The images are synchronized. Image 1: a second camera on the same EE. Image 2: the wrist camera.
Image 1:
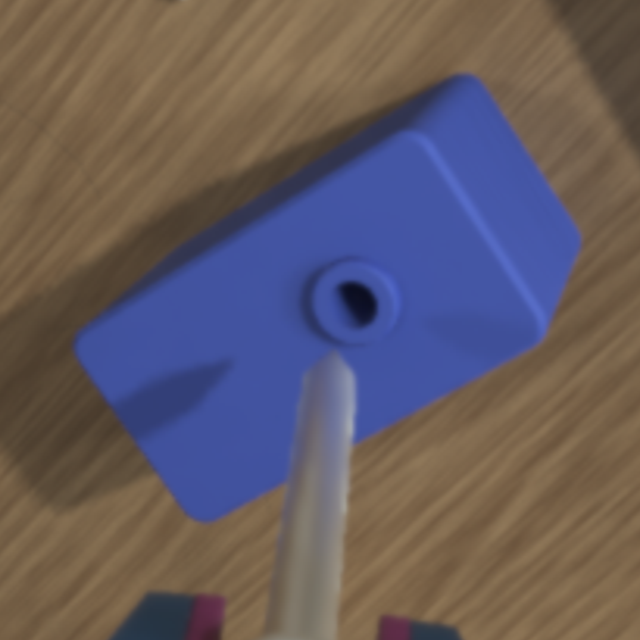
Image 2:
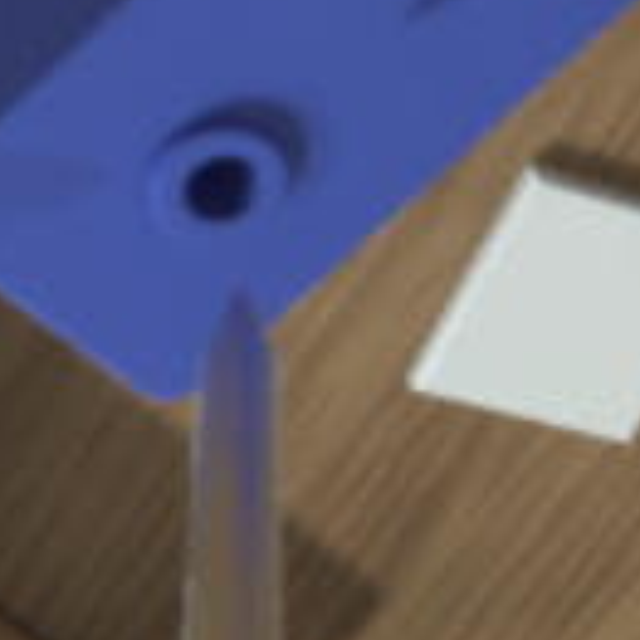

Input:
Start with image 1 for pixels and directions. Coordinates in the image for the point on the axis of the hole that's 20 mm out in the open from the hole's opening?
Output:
[305, 369]
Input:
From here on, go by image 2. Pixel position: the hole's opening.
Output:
[221, 189]
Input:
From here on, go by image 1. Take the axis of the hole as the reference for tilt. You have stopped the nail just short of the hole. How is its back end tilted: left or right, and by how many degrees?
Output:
Right, 13.1°
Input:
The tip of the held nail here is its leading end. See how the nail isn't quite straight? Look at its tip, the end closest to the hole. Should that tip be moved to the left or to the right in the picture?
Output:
Right
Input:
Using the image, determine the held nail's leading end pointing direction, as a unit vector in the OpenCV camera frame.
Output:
[0.00, -0.29, 0.96]
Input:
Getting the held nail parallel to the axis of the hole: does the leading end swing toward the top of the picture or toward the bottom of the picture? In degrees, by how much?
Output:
down, 0.9°
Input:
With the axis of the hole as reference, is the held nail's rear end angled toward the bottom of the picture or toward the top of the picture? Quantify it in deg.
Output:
down, 0.9°
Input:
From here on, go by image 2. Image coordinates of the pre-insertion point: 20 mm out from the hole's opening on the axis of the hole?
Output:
[279, 348]
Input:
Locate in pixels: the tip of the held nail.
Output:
[241, 293]
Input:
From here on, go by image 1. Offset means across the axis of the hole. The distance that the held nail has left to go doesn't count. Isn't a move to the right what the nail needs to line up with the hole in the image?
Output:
No
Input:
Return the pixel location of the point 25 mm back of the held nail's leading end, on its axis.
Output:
[320, 455]
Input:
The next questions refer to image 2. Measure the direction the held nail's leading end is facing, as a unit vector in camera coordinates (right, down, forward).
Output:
[0.00, -0.50, 0.87]
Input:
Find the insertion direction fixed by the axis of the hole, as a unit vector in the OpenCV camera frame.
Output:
[-0.23, -0.47, 0.85]
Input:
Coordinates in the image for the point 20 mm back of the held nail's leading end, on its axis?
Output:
[236, 483]
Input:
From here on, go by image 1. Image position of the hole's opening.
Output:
[353, 305]
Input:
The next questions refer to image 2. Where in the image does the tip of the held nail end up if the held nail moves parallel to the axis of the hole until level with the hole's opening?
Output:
[204, 188]
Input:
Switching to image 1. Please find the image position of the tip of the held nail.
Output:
[332, 352]
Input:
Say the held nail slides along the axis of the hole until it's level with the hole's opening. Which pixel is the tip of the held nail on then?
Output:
[363, 310]
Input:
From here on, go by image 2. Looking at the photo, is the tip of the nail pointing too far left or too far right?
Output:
It's pointing too far right.
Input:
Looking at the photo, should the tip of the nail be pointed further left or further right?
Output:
It should be pointed further left.
